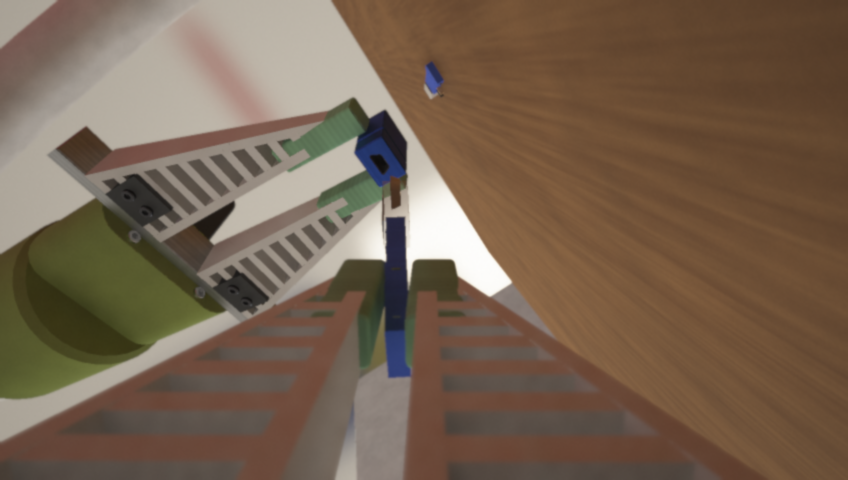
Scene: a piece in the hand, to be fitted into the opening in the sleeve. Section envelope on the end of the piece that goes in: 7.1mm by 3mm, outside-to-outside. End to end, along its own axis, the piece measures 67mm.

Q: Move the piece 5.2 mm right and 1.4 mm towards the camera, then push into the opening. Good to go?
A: No. That move goes the wrong way. Tilt the piece's back end 2 deg left, pivoting on its tip. Twist it 29 deg counterclockwise, as seen from its back end. Shift the piece 5.2 mm left and 1.4 mm towards the camera. Then guide it straight in.
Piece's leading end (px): [395, 185]
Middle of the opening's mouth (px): [380, 163]
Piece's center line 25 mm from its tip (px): [396, 231]
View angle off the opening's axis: 28 deg
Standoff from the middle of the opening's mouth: 10.7 mm
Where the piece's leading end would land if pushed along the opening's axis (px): [396, 168]
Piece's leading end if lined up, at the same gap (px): [378, 179]
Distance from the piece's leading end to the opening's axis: 5.4 mm
